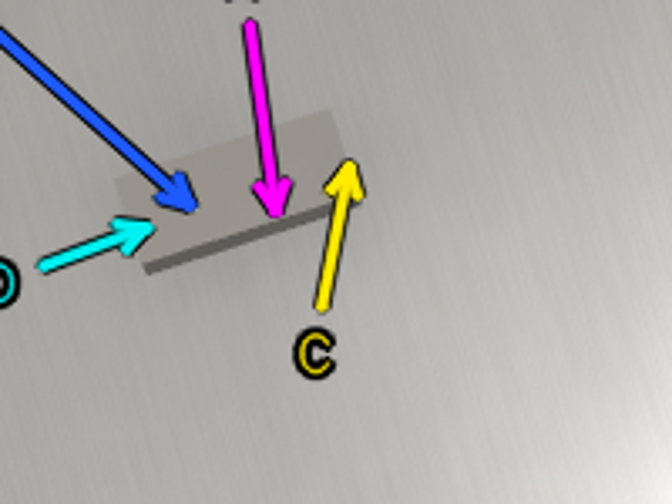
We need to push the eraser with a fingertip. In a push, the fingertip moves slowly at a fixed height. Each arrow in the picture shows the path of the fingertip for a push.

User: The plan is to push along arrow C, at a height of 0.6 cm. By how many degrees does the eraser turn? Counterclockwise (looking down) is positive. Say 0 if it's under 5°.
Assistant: 28
